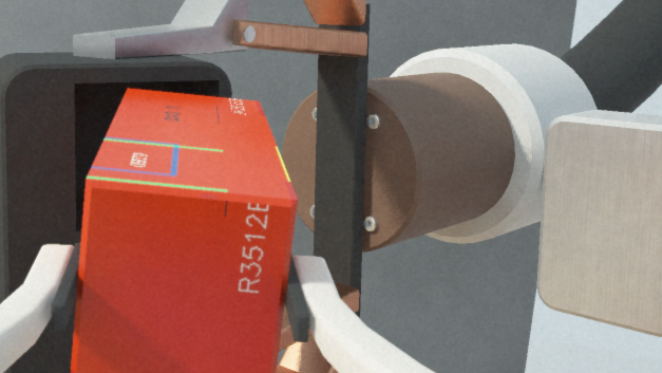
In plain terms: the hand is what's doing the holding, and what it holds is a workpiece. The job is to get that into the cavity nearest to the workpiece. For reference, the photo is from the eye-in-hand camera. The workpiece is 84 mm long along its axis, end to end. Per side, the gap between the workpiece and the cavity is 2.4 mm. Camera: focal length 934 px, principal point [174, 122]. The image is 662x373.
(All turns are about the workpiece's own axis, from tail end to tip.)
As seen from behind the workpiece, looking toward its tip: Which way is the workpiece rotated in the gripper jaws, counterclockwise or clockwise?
Clockwise
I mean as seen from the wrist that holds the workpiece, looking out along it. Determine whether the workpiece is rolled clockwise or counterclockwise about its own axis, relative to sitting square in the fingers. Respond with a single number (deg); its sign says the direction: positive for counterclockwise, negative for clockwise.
-3.3
